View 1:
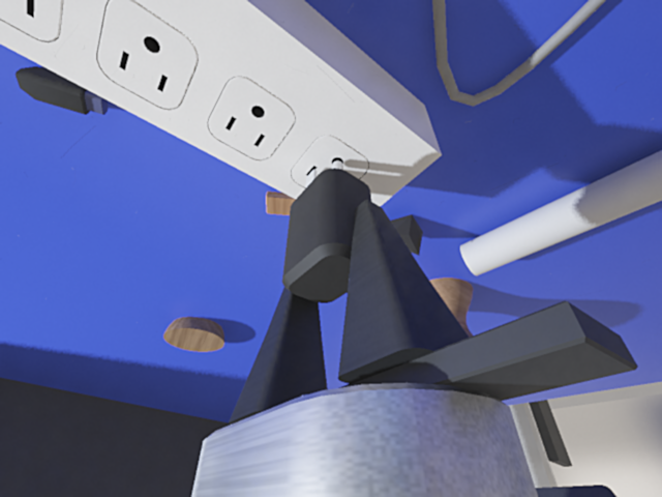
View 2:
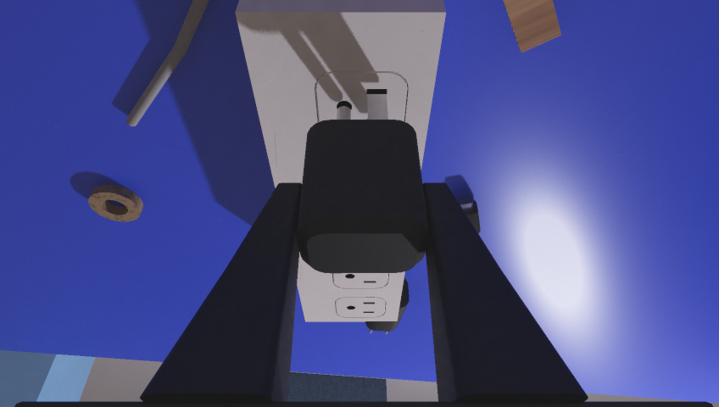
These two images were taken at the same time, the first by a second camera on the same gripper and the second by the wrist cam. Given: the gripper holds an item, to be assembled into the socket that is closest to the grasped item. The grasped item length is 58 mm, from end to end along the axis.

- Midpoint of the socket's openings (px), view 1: [329, 170]
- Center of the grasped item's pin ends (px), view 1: [329, 173]
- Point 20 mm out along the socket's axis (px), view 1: [329, 201]
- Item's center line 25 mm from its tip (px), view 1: [329, 213]
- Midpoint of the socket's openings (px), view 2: [361, 106]
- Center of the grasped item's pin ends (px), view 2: [361, 110]
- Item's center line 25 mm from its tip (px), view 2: [361, 163]
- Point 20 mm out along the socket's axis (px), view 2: [361, 147]
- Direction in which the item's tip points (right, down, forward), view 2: [-0.01, -0.78, 0.63]
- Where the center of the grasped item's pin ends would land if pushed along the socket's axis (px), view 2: [361, 106]
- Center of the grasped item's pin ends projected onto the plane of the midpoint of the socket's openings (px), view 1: [329, 170]
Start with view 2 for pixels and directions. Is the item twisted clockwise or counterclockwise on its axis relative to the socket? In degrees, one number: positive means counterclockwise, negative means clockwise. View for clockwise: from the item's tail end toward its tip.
0
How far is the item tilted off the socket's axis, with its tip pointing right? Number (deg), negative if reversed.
0
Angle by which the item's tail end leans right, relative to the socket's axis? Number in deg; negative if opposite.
0
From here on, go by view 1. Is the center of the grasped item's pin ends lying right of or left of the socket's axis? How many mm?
0.1 mm right
